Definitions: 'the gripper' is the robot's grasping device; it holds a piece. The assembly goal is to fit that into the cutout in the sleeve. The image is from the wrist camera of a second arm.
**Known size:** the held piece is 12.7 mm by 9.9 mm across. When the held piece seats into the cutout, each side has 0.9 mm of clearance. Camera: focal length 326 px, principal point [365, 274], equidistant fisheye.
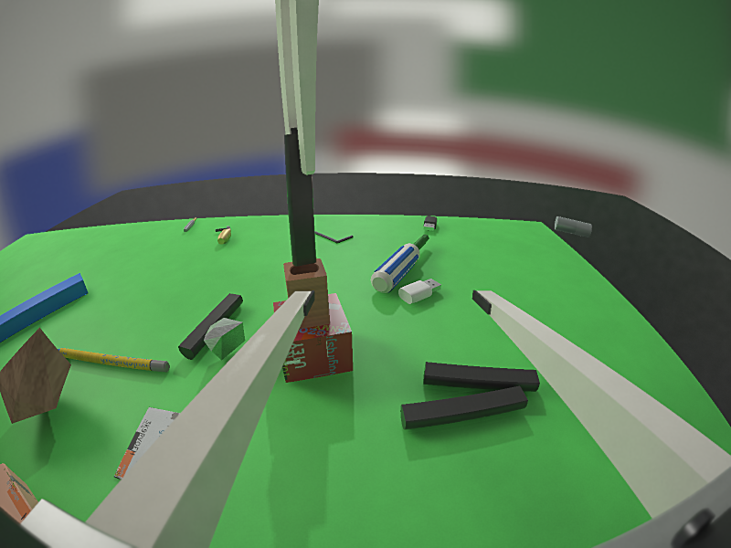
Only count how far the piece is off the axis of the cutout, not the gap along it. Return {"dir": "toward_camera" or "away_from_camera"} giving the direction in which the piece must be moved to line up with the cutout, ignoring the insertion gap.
{"dir": "toward_camera"}
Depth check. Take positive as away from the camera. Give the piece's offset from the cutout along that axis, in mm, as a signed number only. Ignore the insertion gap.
+4
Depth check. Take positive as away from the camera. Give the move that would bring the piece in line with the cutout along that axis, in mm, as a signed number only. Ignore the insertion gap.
-4
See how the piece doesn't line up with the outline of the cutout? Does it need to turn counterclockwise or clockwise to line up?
clockwise
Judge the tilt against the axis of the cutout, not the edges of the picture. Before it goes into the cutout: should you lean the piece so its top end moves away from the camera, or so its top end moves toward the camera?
toward
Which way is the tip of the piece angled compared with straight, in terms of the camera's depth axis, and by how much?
Toward the camera, 5.5°
